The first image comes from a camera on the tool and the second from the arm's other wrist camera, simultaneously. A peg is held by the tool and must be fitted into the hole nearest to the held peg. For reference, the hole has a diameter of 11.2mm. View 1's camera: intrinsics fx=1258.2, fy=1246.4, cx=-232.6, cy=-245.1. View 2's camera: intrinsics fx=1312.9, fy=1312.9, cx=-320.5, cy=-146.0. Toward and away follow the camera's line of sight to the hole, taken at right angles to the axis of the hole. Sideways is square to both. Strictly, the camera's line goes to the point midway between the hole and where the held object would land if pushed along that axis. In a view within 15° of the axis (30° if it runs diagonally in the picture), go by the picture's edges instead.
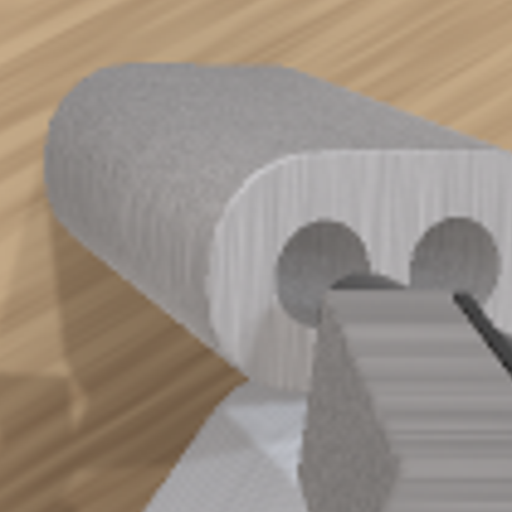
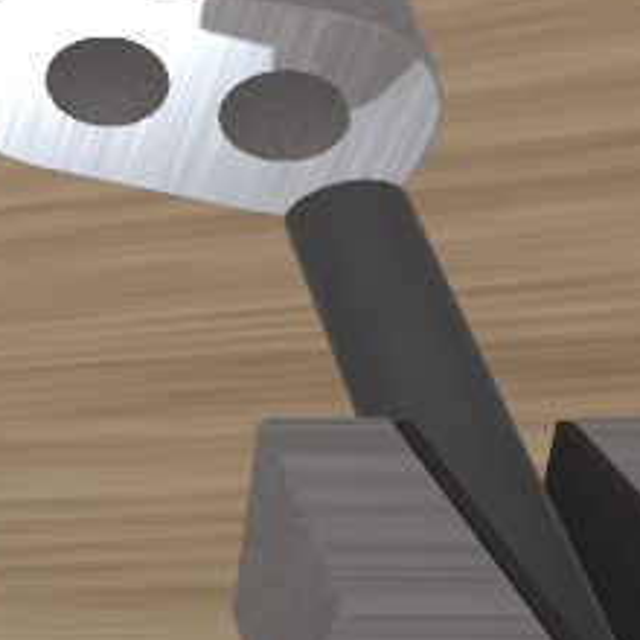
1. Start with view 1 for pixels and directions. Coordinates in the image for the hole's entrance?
(322, 274)
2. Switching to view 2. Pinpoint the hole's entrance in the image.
(283, 116)
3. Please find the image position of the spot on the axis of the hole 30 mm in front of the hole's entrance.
(343, 396)
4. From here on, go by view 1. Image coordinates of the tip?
(370, 328)
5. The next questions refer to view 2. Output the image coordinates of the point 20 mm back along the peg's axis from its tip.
(447, 453)
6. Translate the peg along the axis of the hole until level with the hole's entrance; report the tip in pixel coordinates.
(323, 120)
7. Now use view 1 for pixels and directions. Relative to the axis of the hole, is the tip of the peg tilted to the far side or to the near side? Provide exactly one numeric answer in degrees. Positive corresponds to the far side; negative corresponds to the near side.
16.7
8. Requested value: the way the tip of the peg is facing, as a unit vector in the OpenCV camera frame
[0.01, 0.18, 0.98]
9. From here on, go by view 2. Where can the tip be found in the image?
(346, 213)
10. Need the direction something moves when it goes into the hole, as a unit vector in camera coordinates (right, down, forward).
[0.23, -0.52, 0.82]
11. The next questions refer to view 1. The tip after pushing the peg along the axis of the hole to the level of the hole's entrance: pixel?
(294, 279)
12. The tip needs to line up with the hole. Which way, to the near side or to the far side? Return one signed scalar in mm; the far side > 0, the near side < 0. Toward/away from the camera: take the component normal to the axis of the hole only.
2.7
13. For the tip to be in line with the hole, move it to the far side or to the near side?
far side
